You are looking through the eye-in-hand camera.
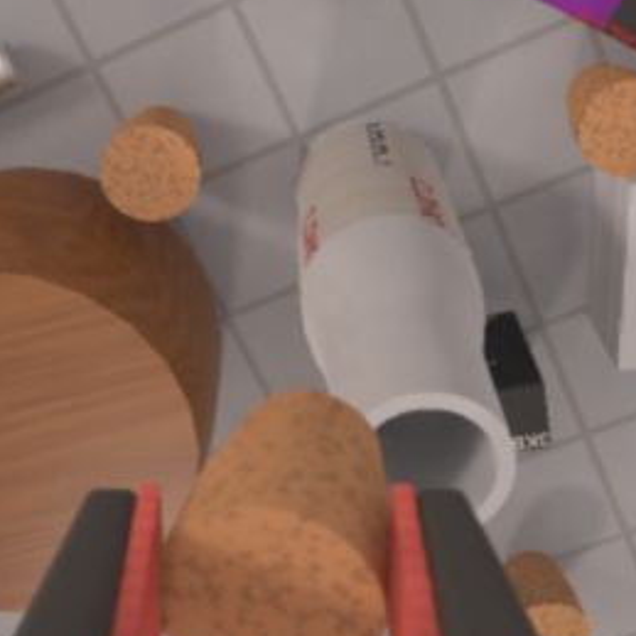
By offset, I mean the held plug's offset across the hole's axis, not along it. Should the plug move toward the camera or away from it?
away
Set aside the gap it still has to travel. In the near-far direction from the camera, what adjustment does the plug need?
Move it farther from the camera.
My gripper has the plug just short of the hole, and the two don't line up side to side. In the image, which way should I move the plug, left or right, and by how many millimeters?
Right, 14.7 mm
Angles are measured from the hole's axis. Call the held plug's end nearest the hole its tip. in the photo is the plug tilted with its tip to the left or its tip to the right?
right
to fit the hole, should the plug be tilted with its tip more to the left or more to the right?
left
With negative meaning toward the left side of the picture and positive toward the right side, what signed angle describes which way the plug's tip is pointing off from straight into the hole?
+11°
